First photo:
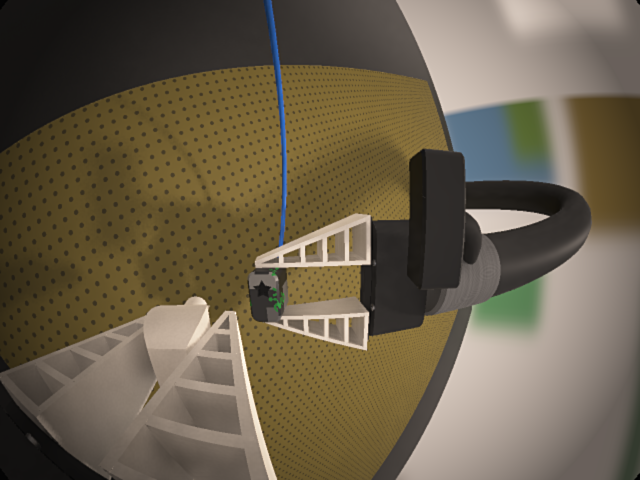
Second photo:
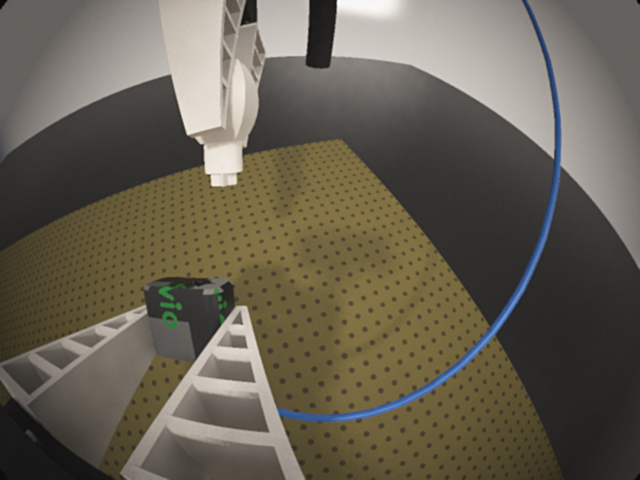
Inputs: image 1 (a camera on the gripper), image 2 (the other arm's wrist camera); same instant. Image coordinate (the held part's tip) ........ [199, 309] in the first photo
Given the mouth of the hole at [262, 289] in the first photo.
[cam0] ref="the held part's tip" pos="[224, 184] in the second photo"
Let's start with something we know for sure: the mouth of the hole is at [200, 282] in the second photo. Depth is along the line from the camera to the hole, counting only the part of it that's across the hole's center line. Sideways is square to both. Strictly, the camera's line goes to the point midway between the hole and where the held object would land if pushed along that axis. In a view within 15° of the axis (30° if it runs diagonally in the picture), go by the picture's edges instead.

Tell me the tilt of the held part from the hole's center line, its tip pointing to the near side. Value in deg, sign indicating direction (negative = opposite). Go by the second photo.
-19

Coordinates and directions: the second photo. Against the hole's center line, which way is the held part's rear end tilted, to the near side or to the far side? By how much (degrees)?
Near side, 19°

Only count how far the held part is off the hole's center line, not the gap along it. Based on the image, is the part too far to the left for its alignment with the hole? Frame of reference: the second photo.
No

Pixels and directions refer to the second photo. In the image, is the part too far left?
No

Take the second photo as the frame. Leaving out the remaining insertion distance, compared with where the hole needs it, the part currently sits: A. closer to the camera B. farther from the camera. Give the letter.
B

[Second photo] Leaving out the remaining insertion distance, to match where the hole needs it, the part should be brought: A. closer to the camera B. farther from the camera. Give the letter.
A

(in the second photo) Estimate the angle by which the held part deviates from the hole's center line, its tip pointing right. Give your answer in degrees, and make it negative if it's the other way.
+6

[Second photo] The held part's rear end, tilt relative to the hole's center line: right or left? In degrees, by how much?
Left, 6°
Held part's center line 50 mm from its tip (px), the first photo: [176, 361]
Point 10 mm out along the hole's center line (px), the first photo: [257, 295]
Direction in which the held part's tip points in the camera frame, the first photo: [-0.29, -0.08, 0.95]
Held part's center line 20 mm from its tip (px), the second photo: [222, 140]
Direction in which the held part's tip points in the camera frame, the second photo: [-0.04, 0.92, 0.39]
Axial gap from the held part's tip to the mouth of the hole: 40.2 mm
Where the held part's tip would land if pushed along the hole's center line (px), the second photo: [226, 272]
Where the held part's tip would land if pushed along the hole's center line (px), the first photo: [229, 285]
